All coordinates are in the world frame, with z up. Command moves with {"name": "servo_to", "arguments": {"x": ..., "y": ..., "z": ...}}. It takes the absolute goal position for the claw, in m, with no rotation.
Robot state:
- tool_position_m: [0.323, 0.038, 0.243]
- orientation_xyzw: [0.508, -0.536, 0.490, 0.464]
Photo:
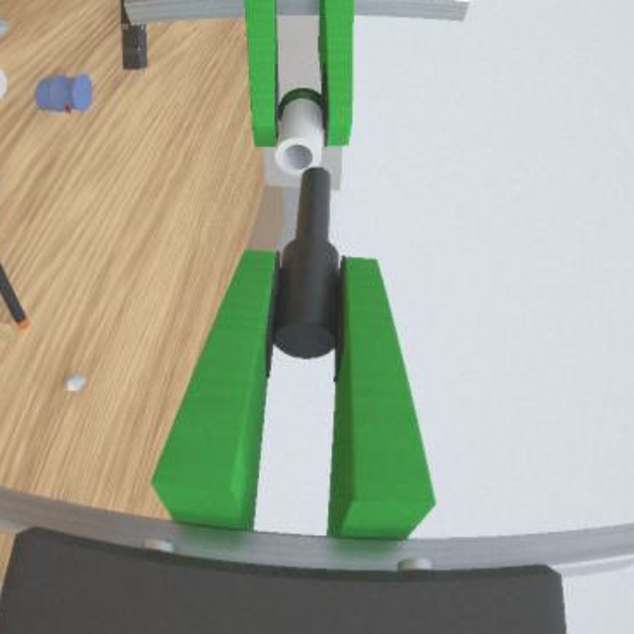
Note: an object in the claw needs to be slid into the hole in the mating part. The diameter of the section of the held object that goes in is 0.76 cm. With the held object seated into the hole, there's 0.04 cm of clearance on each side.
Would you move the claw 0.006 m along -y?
{"name": "servo_to", "arguments": {"x": 0.323, "y": 0.032, "z": 0.243}}
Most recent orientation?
[0.508, -0.536, 0.490, 0.464]
